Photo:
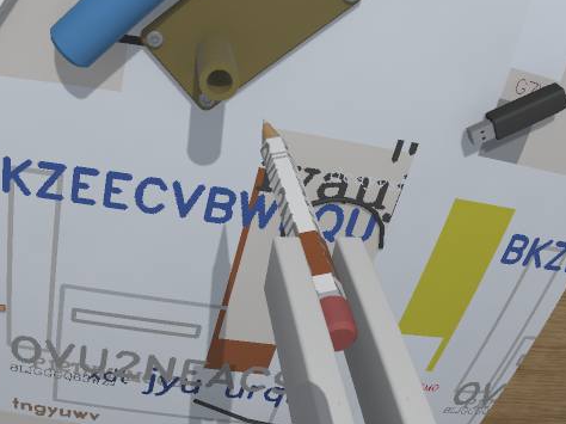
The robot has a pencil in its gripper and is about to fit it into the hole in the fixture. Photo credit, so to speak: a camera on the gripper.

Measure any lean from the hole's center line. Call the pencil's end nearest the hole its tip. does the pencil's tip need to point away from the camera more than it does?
yes
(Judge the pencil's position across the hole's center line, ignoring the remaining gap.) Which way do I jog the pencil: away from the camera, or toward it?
toward
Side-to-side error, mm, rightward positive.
12 mm
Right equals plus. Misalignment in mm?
12 mm
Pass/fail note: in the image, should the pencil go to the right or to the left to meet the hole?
To the left
